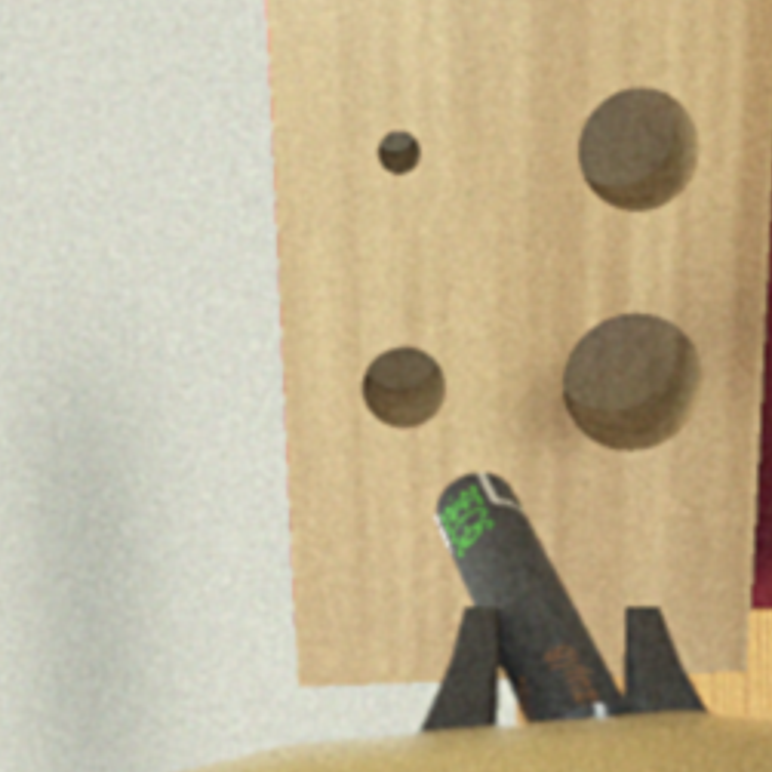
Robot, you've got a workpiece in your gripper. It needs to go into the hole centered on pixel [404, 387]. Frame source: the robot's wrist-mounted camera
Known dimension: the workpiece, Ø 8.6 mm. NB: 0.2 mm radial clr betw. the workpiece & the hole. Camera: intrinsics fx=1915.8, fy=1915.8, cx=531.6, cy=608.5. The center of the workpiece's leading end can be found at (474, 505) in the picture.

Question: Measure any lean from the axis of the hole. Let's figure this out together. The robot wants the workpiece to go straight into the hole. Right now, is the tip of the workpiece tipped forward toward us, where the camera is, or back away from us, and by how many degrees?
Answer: Forward toward us, 10 degrees.
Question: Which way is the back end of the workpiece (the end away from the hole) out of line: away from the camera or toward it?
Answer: Away from the camera
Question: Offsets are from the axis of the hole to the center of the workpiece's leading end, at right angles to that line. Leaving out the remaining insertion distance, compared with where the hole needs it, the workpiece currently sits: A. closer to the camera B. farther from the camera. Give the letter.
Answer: B
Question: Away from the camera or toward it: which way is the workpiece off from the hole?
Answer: away
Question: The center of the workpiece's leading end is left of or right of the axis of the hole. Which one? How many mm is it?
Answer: right, 5 mm
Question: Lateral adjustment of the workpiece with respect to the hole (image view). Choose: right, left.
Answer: Left
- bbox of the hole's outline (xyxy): [361, 346, 446, 428]
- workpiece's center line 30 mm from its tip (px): (549, 658)
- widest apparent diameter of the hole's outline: 85 px
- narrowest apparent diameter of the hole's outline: 82 px
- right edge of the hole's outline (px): (445, 380)
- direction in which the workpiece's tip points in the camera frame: [-0.25, -0.50, 0.83]
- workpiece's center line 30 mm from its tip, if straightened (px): (498, 615)
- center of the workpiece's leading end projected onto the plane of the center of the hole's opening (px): (465, 465)
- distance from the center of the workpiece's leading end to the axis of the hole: 11 mm
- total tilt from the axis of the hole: 13°
